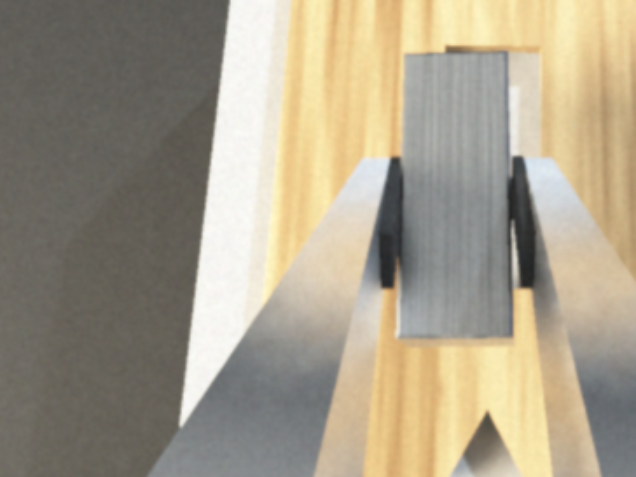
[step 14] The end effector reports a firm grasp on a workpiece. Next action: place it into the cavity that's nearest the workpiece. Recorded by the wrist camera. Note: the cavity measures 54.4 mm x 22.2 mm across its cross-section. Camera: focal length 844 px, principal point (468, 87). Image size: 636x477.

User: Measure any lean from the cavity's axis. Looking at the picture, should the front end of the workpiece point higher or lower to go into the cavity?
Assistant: higher
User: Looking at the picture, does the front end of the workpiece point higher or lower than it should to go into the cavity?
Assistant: lower
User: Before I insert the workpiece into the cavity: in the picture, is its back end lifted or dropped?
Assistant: Lifted
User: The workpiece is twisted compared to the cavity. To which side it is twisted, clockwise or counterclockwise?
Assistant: Counterclockwise
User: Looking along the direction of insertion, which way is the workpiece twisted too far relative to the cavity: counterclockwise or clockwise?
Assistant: counterclockwise
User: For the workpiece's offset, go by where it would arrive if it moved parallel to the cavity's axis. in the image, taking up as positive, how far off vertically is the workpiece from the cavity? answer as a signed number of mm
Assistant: -13 mm
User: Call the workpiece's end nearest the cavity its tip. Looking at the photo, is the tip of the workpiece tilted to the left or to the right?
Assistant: To the right.
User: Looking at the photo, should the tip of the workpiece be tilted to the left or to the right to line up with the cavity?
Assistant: To the left.
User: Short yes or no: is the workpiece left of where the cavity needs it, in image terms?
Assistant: Yes
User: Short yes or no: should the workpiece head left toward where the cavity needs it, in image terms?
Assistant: No
